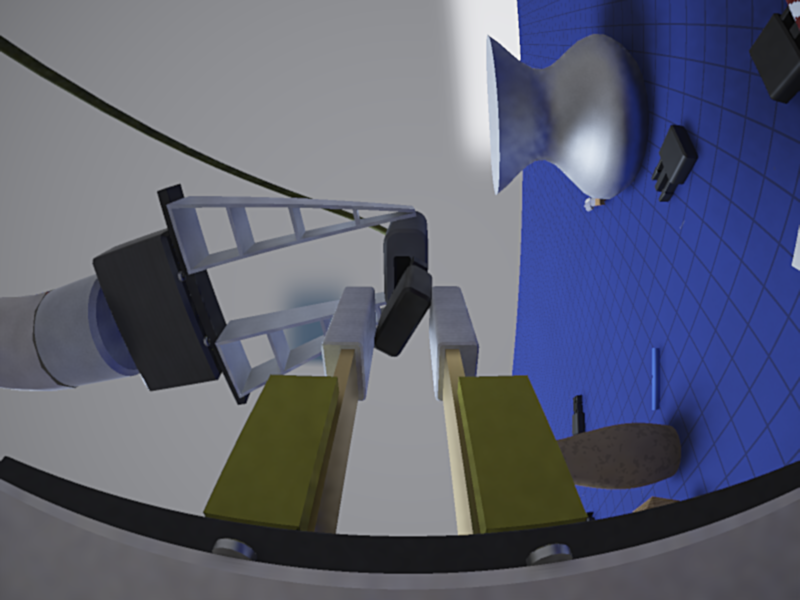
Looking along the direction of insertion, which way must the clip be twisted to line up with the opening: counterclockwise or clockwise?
counterclockwise
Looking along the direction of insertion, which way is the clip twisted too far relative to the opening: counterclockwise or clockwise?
clockwise
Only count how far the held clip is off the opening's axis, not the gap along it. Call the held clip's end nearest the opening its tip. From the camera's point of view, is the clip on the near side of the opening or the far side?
The near side.
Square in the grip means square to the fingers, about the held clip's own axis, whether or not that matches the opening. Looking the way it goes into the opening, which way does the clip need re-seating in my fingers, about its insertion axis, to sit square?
Counterclockwise
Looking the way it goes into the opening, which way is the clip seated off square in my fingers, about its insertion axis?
Clockwise
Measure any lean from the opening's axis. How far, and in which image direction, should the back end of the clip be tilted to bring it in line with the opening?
2° to the right
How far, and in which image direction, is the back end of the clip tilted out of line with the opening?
2° to the left
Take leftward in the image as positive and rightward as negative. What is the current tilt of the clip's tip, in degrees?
-2°
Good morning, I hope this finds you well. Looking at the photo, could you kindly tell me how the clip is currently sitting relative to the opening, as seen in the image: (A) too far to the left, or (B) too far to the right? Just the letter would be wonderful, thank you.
B
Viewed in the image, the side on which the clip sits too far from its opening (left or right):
Right
